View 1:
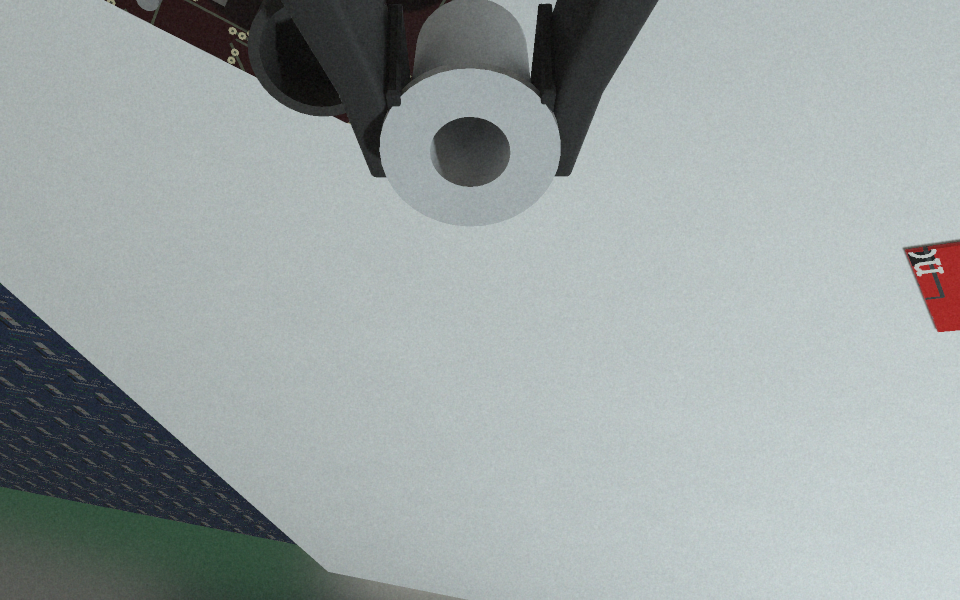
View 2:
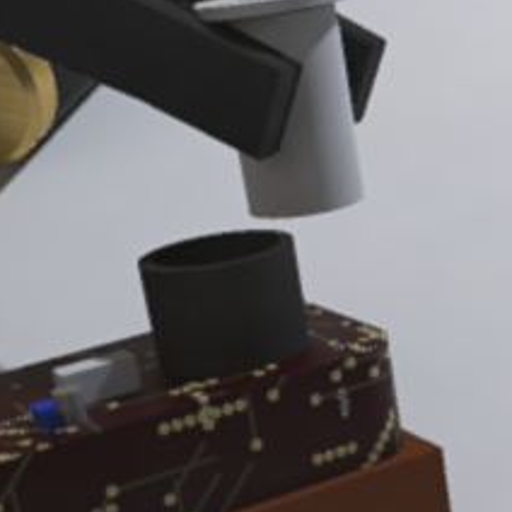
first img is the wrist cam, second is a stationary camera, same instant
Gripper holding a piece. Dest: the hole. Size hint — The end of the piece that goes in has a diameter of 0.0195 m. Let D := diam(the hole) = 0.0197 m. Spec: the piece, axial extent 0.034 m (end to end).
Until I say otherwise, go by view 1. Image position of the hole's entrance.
[316, 56]

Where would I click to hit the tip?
[471, 52]

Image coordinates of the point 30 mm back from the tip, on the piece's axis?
[470, 139]

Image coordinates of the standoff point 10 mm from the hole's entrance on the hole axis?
[307, 82]

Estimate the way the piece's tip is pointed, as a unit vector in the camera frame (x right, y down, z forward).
[0.00, -0.65, 0.76]

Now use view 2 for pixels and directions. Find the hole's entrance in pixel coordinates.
[215, 249]

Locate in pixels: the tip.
[307, 203]

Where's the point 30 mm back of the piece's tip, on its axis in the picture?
[275, 18]

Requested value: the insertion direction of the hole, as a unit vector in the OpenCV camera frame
[0.13, 0.93, 0.35]

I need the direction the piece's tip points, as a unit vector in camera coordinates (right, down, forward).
[0.14, 0.92, 0.36]

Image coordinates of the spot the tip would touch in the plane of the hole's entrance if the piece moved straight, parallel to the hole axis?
[307, 205]

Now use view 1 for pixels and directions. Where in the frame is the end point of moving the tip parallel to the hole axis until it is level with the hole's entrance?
[471, 51]

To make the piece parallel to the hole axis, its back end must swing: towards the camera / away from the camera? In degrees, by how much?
0°

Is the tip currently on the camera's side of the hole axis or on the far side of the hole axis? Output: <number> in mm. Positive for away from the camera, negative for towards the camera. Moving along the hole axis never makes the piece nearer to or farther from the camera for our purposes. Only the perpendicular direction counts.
-6.3

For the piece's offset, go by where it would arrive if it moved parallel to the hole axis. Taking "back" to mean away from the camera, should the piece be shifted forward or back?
back
